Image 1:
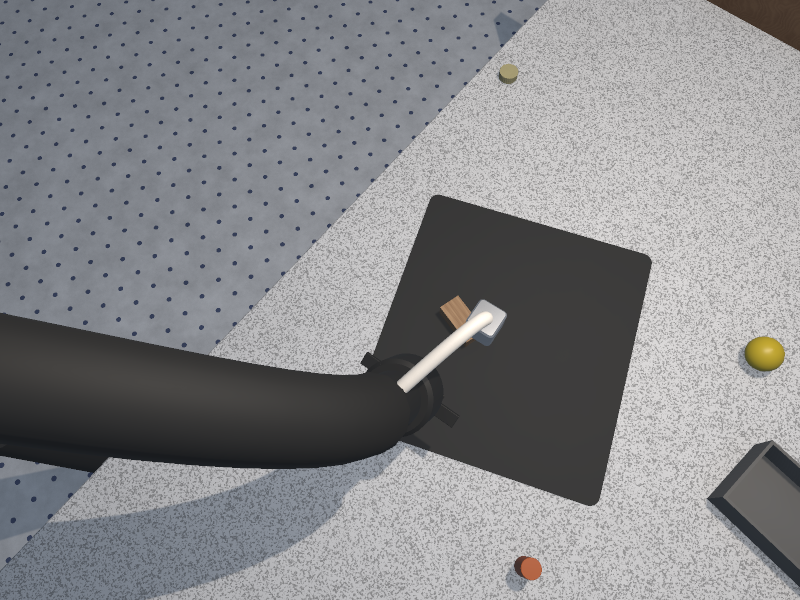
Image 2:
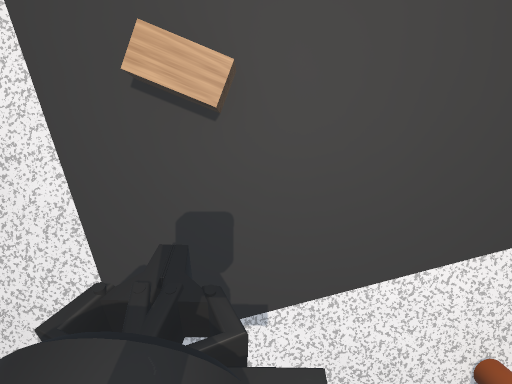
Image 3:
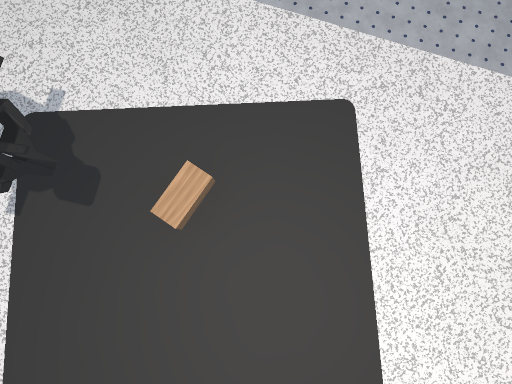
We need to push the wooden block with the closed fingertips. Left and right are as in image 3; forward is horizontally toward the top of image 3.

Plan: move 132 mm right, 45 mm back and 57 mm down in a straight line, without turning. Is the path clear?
No
